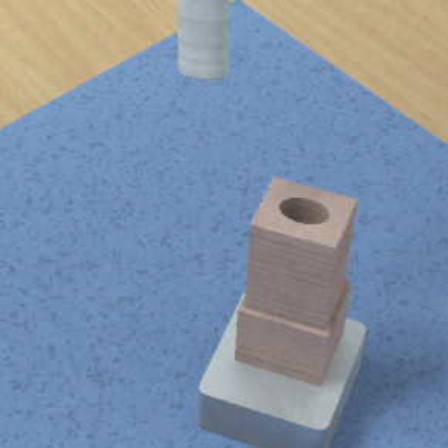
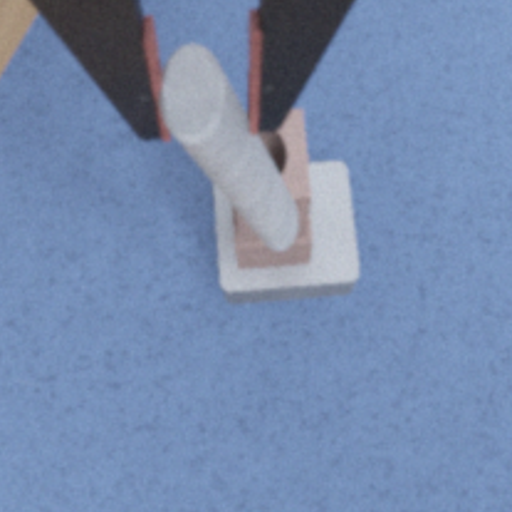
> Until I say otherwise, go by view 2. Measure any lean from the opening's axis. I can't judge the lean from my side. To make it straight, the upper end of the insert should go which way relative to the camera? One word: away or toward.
away

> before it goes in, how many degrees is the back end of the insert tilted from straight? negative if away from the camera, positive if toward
+5°

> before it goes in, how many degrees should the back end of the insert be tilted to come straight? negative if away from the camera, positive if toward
-5°

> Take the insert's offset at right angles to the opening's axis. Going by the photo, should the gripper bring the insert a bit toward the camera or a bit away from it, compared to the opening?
A bit away from the camera, 36 mm.

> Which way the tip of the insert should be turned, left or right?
It should be turned to the left.

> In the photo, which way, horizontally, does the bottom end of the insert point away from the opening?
Right

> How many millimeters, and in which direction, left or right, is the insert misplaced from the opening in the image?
2 mm, right

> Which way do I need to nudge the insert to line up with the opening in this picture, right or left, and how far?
Left, 2 mm
